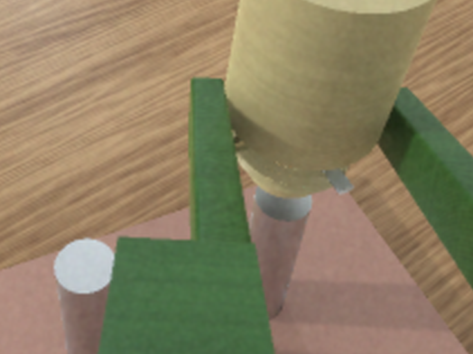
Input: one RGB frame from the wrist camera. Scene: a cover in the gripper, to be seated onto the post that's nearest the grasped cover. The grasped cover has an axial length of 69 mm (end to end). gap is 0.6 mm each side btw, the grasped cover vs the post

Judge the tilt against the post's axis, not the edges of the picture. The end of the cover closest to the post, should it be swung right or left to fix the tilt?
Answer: It should be swung right.
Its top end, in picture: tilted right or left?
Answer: right
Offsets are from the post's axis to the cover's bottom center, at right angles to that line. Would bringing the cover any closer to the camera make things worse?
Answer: No
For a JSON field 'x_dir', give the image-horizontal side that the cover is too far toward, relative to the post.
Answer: left
